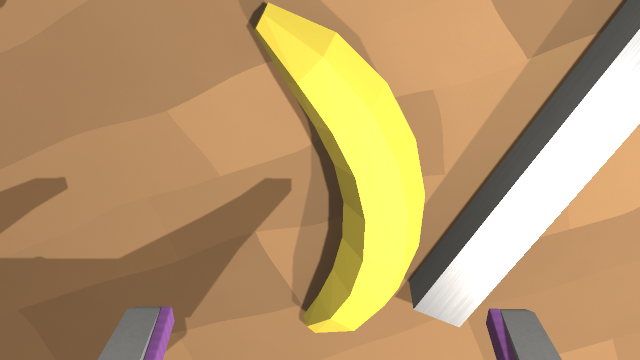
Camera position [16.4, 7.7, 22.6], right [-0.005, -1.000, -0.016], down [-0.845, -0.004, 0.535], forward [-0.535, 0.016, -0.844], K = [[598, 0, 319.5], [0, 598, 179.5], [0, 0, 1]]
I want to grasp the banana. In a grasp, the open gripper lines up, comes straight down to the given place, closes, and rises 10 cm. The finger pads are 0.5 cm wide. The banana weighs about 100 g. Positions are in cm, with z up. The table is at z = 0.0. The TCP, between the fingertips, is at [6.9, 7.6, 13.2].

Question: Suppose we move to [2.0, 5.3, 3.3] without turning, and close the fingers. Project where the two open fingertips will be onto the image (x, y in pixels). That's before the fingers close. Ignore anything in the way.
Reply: [302, 223] and [472, 224]

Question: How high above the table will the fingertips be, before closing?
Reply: 3.3 cm

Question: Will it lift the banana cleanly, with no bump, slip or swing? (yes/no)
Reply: no

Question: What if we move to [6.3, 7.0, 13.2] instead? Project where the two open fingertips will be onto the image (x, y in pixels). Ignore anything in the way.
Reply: [204, 332] and [509, 335]

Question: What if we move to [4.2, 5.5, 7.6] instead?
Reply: [289, 250] and [502, 251]

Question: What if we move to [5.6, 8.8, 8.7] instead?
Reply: [174, 235] and [406, 236]

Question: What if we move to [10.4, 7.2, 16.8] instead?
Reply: [115, 322] and [619, 326]
